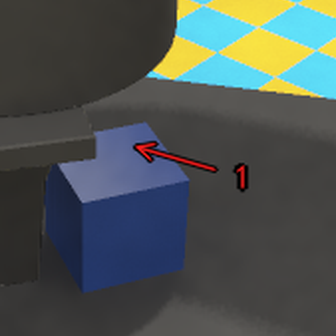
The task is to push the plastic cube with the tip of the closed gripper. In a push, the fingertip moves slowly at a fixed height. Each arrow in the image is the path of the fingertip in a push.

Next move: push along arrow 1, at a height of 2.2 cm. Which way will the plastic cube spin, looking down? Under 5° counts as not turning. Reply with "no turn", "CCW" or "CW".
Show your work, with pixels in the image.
The push goes from [214, 169] to [137, 147].
In the image, it goes mostly left.
The center of mass is at [114, 206]. Projected to the push's height, it's at [114, 186].
The push's line passes above the center of mass.
Pushing left, above the center of mass, turns it counterclockwise.
Answer: CCW
